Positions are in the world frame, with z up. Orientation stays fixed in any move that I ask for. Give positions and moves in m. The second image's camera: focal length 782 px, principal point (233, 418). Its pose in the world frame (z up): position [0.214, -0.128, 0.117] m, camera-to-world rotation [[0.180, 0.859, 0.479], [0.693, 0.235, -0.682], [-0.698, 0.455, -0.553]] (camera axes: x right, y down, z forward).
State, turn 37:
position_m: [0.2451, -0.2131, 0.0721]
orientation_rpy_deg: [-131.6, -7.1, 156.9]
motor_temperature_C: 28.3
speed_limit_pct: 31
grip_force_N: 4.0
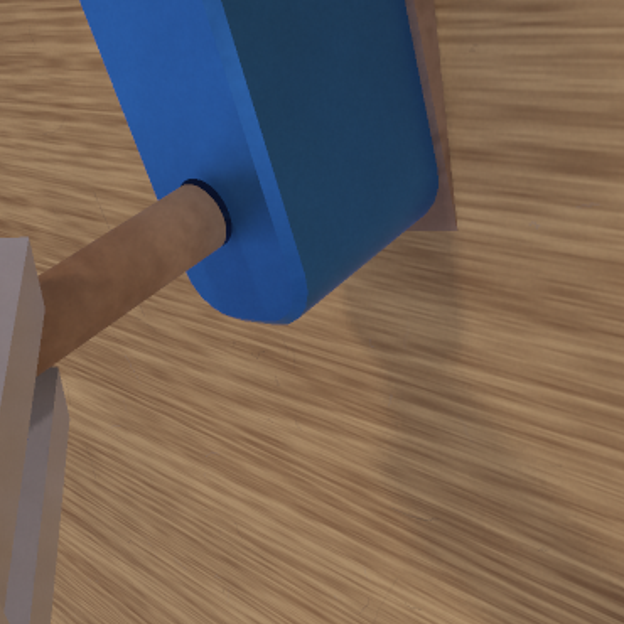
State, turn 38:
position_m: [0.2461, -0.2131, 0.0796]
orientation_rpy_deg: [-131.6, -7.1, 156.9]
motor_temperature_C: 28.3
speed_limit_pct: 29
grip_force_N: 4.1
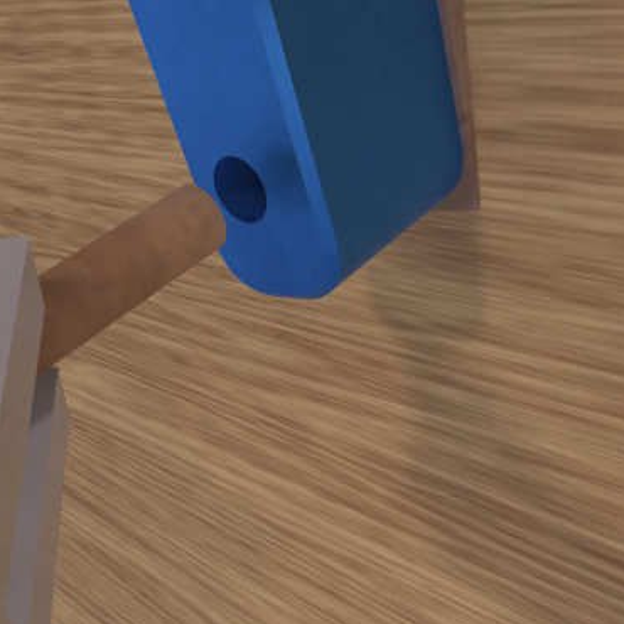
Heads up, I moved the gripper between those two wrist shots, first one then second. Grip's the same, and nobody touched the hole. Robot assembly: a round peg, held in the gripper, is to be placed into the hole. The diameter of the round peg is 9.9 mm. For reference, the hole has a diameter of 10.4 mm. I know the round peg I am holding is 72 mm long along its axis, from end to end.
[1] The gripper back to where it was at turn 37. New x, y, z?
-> [0.2451, -0.2131, 0.0721]
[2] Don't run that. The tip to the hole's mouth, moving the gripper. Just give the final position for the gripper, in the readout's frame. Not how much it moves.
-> [0.2448, -0.2134, 0.0710]
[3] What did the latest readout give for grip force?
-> 4.1 N
